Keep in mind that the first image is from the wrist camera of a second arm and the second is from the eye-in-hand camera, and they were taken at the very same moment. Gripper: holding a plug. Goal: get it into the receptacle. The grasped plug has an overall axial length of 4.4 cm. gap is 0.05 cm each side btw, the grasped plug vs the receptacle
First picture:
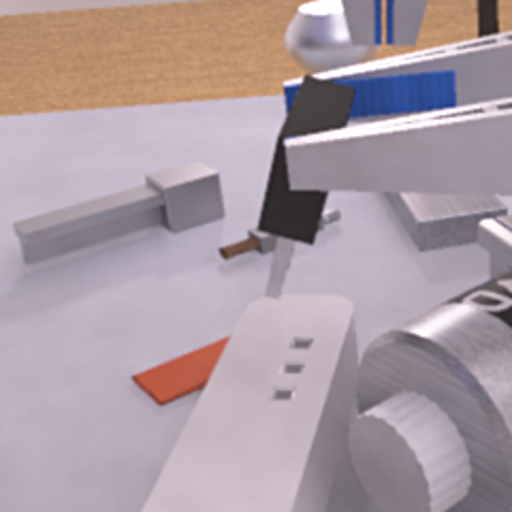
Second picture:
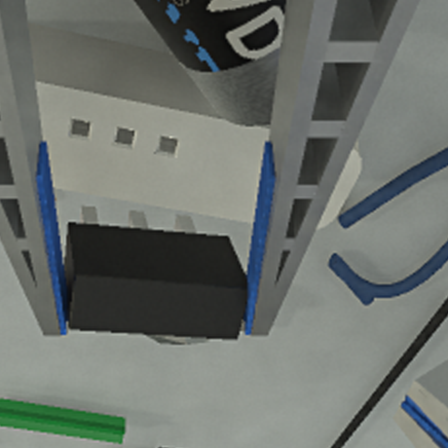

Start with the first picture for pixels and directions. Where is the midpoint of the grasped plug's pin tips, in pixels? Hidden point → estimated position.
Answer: (282, 267)
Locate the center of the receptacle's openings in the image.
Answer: (292, 367)
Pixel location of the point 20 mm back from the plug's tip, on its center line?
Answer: (298, 198)
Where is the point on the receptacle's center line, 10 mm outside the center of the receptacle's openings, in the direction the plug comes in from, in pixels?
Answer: (288, 333)
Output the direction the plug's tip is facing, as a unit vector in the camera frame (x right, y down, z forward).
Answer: [-0.25, 0.84, 0.48]
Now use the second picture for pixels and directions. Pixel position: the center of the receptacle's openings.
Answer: (124, 138)
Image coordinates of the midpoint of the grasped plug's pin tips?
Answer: (135, 217)
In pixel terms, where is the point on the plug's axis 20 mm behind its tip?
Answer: (145, 255)
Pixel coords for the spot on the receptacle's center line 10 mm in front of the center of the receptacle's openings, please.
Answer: (124, 163)
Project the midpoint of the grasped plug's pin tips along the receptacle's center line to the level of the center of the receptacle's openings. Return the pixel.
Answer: (137, 136)
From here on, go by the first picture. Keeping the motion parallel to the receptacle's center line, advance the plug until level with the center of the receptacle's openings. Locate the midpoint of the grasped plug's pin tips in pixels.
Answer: (295, 373)
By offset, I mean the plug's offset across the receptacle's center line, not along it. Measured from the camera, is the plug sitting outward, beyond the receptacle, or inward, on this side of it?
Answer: Inward
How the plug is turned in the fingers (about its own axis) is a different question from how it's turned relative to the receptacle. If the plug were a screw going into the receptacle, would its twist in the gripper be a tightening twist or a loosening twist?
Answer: It would be a tightening twist of 9 degrees.
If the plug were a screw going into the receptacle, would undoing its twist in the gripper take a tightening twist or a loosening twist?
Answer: It would take a loosening twist of 9 degrees.
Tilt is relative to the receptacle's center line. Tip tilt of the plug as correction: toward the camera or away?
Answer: As correction, the tip should be tilted 9° toward the camera.
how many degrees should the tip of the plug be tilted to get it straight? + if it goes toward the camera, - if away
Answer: +9°
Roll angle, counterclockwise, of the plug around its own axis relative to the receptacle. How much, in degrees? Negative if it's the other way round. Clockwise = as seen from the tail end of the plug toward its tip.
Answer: 3
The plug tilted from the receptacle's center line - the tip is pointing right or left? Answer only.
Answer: left
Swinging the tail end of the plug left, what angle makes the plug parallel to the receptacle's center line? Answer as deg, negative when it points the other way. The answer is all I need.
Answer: 17
